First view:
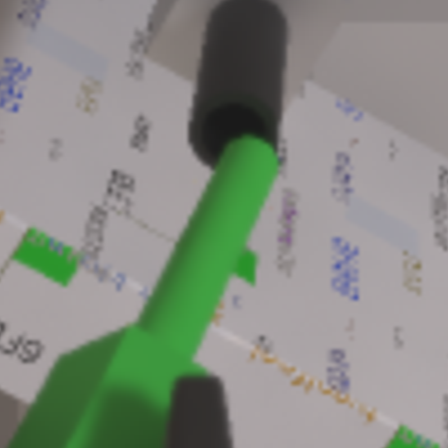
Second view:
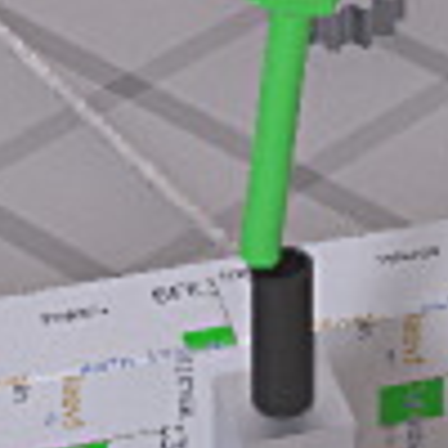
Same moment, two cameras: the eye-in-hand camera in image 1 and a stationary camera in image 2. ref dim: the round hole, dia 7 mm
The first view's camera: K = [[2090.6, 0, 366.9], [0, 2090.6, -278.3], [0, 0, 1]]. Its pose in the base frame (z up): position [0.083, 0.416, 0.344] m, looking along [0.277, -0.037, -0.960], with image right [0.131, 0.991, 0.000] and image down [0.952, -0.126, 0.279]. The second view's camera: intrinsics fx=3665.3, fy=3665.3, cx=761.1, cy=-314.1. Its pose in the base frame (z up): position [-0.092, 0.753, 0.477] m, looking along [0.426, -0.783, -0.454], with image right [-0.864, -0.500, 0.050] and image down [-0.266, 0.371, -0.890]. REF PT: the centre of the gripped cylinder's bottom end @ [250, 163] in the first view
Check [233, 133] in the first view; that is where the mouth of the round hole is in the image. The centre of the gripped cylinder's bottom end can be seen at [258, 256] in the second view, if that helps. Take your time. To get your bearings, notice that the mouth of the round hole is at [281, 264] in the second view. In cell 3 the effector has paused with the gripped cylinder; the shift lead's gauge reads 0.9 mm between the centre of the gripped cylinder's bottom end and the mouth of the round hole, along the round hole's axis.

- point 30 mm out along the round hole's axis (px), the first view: [213, 286]
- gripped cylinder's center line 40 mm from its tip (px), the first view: [146, 377]
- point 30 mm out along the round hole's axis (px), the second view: [280, 97]
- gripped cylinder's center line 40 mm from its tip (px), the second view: [290, 17]
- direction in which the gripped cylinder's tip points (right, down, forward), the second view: [-0.16, 0.93, 0.33]
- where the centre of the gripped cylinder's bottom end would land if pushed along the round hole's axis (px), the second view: [259, 261]
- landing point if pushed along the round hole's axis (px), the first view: [250, 159]
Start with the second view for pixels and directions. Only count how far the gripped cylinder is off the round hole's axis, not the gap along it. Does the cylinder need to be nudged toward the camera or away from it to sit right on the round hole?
Toward it
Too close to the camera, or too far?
Too far.
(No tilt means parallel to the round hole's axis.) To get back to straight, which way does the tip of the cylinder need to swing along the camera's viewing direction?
Away from the camera
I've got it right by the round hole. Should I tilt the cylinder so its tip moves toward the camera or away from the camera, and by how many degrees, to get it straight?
Tip away from the camera, 7°
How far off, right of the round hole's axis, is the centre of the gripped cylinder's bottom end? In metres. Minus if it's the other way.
-0.0034
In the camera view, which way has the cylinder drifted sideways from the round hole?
To the left
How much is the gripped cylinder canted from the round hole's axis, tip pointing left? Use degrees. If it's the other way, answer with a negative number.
7
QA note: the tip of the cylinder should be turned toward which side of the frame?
Right
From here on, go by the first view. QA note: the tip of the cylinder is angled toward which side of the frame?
Right
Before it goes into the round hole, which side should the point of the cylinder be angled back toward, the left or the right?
It should be angled back toward the left.
